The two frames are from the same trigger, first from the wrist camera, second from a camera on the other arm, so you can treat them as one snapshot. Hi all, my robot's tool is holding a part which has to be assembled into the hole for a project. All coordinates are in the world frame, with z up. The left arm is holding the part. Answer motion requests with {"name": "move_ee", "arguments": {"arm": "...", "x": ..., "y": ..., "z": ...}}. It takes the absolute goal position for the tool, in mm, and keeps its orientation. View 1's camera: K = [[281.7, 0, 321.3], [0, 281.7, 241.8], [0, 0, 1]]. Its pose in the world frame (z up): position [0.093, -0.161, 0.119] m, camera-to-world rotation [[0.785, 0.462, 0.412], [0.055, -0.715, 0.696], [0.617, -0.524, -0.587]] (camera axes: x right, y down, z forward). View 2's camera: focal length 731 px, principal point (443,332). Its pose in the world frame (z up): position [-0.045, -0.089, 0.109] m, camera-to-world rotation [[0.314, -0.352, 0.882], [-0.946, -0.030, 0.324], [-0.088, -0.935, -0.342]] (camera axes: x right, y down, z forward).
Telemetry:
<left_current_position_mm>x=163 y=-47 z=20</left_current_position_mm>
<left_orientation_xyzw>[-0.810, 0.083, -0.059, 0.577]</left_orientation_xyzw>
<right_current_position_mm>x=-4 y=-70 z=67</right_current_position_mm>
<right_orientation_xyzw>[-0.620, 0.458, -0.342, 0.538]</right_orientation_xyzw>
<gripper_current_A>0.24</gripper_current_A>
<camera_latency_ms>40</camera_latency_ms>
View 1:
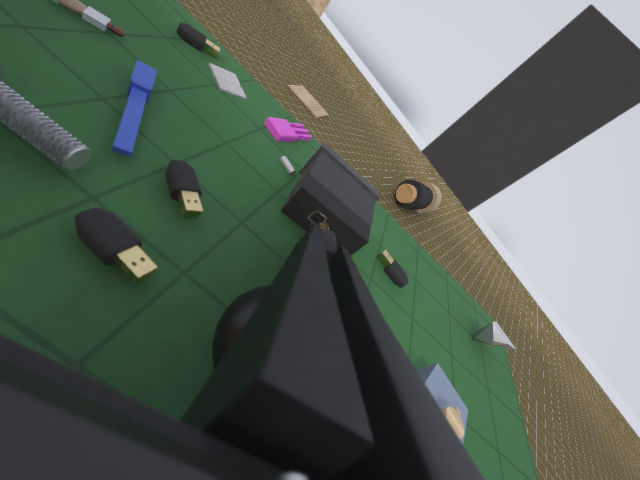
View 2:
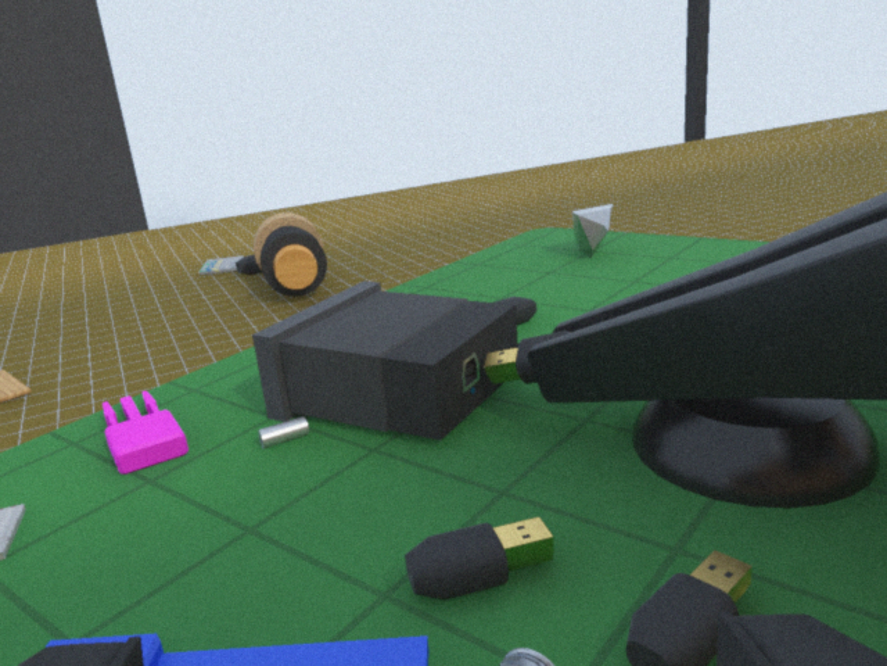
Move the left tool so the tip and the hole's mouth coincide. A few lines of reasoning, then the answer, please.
Now at x=163 y=-47 z=20
Move by x=-5 y=5 z=0
x: 163 - 5 = 158
y: -47 + 5 = -42
z: 20 + 0 = 20
Answer: {"name": "move_ee", "arguments": {"arm": "left", "x": 158, "y": -42, "z": 20}}
